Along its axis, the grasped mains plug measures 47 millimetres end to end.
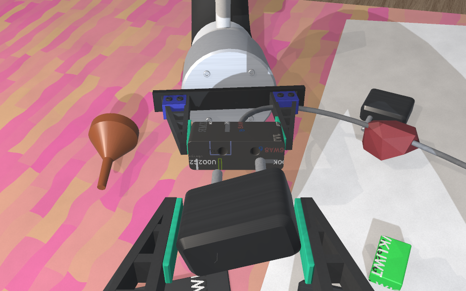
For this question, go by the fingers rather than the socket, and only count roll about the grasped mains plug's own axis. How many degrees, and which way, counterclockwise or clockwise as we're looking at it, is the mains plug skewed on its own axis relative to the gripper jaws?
18 degrees counterclockwise
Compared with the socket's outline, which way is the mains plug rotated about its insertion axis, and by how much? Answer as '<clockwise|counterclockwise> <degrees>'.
counterclockwise 18
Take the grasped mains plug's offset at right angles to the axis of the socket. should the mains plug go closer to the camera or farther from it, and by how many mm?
farther from the camera, 27.9 mm
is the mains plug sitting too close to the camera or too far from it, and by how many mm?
too close to the camera, 27.9 mm
